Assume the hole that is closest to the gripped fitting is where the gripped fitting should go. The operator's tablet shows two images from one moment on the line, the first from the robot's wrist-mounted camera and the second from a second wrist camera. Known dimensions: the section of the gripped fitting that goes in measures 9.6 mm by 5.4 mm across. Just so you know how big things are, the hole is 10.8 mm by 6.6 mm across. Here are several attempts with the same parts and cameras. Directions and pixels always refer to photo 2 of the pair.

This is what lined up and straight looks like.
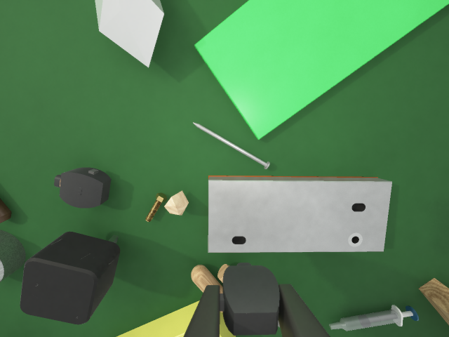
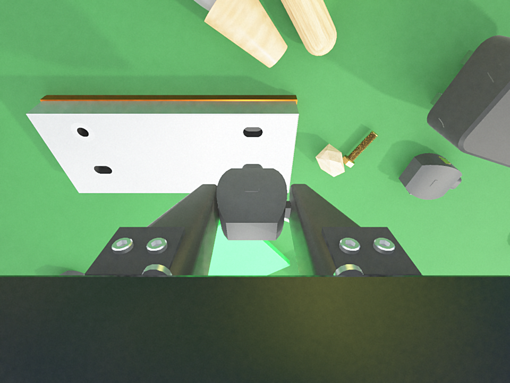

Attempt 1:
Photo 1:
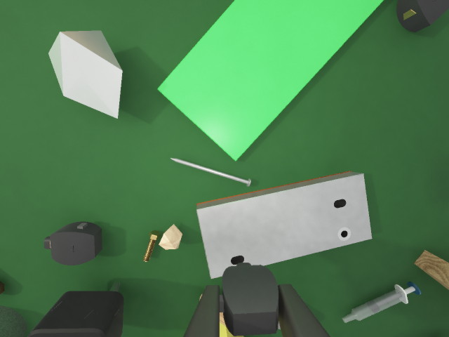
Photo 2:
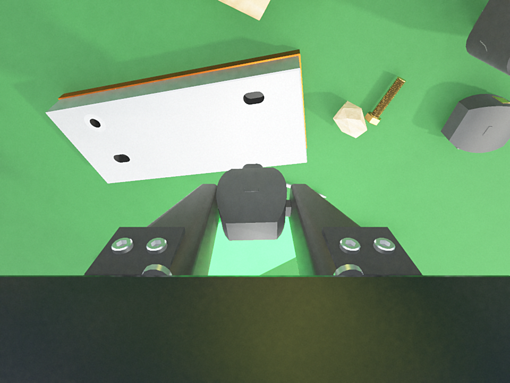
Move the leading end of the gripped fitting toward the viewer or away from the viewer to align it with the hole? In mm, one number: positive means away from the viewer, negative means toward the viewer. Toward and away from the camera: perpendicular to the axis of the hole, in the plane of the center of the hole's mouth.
-15.6

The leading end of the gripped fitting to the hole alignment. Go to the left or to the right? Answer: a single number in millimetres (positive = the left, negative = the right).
+3.5

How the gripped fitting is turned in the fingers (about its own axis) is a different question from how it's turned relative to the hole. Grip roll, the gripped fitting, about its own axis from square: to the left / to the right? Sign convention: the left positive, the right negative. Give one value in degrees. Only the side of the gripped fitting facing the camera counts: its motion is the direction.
+2

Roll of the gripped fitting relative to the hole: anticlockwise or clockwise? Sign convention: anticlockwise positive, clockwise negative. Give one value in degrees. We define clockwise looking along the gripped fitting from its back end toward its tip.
-9
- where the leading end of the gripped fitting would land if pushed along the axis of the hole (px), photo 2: x=257, y=125
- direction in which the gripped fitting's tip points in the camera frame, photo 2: [0.00, -0.70, 0.71]

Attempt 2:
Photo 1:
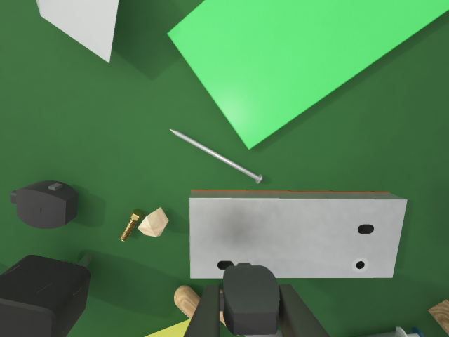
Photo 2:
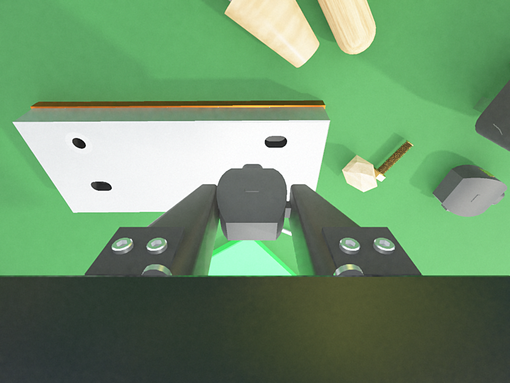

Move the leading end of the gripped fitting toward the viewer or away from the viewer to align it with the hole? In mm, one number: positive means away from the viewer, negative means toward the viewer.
-6.3

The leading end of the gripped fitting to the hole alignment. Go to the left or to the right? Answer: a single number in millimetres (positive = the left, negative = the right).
-11.5

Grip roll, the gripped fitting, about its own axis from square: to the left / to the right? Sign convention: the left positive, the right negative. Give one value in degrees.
0

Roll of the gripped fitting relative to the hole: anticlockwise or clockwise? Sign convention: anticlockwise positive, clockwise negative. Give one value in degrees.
0
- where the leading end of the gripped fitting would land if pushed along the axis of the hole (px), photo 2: x=252, y=155
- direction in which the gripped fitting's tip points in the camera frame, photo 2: [0.00, -0.70, 0.71]

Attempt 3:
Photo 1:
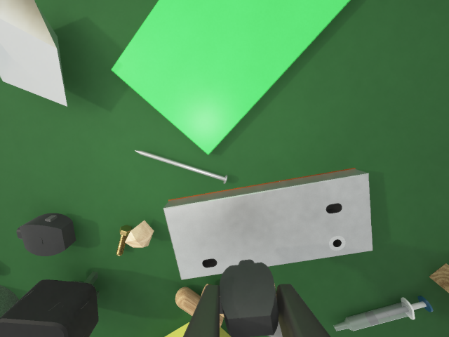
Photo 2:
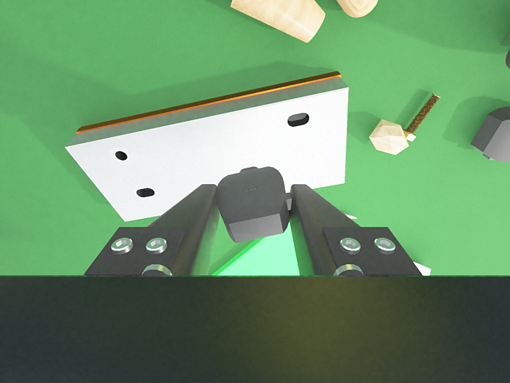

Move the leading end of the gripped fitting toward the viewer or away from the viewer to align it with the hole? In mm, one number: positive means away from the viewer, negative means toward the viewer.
-10.2

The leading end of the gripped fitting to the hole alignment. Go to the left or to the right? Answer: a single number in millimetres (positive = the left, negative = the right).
-26.8

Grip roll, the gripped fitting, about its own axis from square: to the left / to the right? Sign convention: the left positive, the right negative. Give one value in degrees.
+11

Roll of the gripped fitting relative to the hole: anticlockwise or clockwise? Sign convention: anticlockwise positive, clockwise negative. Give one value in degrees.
0
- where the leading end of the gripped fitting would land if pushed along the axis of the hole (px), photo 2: x=248, y=148
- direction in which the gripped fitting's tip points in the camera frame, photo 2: [-0.09, -0.62, 0.78]

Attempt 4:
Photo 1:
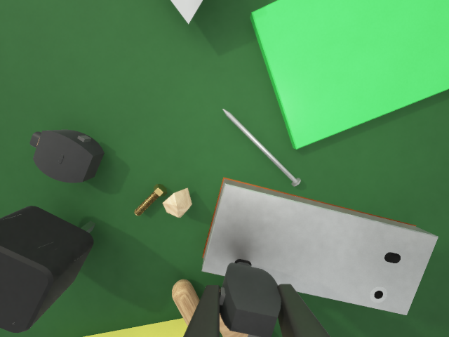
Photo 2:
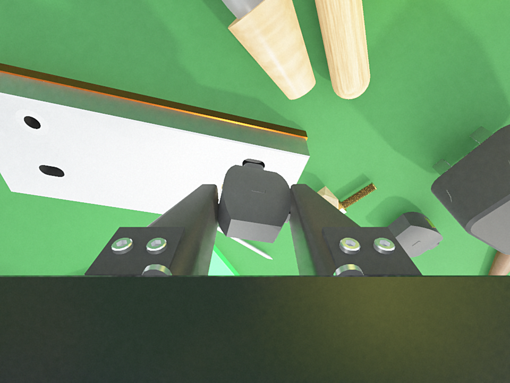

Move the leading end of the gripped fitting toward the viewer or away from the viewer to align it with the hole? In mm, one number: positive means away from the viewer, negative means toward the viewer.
-0.2

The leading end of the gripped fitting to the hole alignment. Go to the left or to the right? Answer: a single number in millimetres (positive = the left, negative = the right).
0.0

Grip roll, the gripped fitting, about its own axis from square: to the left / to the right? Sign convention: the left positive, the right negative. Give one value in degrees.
-14

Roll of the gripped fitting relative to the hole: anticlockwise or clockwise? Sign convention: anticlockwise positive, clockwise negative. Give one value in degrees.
0
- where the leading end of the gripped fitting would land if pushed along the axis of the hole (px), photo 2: x=253, y=165
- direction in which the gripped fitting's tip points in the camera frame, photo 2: [0.00, -0.70, 0.71]

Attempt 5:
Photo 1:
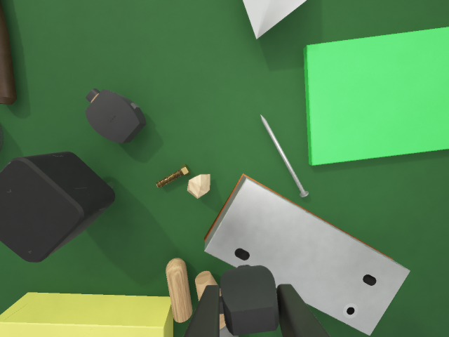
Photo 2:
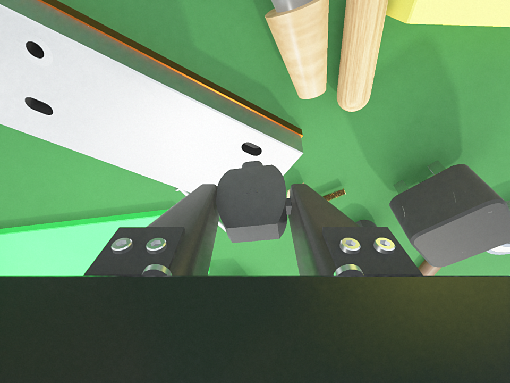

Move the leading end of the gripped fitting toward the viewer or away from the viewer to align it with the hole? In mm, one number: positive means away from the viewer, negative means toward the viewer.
+1.6

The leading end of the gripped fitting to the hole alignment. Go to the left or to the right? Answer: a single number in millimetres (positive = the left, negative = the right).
+0.7

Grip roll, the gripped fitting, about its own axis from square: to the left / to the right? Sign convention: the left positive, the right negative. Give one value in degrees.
+8

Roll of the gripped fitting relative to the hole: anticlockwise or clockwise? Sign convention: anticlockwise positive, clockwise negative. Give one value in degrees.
+37
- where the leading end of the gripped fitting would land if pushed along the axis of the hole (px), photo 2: x=253, y=146
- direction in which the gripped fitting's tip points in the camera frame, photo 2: [-0.02, -0.76, 0.65]
